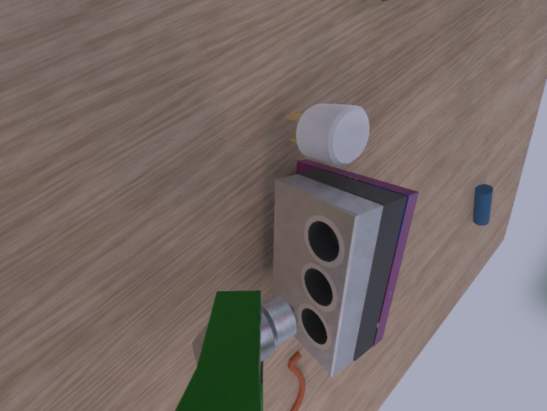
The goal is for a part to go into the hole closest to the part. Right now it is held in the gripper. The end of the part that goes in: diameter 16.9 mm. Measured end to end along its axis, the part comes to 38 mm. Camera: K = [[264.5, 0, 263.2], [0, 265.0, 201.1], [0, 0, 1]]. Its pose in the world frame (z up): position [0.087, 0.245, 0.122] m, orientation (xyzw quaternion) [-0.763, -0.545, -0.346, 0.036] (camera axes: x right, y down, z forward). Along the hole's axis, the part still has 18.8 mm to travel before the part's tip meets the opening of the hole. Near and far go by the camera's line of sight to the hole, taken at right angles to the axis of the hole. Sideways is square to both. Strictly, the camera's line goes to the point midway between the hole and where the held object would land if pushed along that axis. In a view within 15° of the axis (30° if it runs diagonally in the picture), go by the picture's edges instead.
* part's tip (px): (287, 312)
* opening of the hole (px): (317, 287)
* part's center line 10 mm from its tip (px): (267, 323)
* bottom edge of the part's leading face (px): (294, 327)
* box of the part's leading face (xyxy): [278, 298, 297, 327]
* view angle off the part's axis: 61 degrees
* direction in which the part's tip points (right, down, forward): [0.82, -0.20, 0.53]
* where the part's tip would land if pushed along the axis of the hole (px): (320, 294)
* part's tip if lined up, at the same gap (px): (284, 304)
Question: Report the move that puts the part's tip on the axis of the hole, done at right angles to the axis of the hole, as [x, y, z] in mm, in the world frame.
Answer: [-2.6, 0.6, -2.0]
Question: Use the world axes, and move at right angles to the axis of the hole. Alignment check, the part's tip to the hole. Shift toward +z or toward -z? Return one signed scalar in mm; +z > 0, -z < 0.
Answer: -2.0
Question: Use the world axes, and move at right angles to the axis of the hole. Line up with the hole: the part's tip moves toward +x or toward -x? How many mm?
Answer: -x, 2.6 mm
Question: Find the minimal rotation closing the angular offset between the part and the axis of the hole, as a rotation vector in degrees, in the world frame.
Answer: [0, 0, 1]
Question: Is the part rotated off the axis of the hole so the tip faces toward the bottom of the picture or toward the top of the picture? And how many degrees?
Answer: down, 1 degree
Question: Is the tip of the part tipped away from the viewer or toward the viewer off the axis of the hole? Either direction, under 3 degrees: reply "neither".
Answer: neither
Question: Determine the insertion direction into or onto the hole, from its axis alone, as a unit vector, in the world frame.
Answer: [0.21, 0.98, 0.00]
